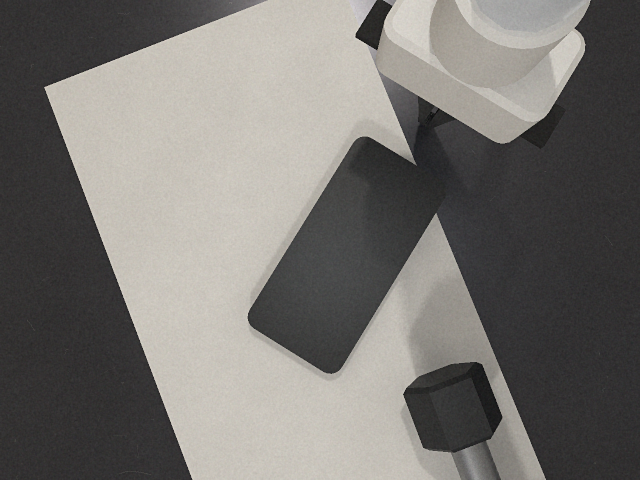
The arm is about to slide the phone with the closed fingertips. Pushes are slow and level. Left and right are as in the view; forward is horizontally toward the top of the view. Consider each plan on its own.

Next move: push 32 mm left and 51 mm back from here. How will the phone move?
It slides along with almost no turn.

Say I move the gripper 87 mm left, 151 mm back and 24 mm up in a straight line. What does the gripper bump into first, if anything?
The phone

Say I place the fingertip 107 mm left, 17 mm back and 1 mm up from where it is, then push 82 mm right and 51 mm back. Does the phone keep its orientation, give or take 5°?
No.

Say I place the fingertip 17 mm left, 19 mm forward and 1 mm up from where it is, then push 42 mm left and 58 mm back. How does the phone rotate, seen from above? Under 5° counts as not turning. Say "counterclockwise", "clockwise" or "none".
counterclockwise

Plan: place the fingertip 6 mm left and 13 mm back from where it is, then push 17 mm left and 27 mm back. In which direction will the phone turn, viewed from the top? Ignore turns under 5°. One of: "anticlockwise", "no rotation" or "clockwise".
no rotation

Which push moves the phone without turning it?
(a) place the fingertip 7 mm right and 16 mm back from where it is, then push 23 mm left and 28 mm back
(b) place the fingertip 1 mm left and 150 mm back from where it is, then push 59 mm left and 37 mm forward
(a)

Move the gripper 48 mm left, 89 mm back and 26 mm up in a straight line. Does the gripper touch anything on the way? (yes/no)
no

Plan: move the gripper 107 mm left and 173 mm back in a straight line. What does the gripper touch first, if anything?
The phone

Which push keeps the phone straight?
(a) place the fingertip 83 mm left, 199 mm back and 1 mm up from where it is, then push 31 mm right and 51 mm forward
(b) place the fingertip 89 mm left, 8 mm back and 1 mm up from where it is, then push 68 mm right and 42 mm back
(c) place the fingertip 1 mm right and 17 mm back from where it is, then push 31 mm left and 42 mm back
(c)

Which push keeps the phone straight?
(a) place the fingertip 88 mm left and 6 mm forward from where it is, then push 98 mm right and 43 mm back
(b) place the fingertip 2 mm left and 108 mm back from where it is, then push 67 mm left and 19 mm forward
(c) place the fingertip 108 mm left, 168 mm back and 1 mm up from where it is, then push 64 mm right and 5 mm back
(b)

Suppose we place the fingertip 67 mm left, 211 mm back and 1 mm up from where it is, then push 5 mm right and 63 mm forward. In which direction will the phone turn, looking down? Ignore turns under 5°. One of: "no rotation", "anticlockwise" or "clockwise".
no rotation
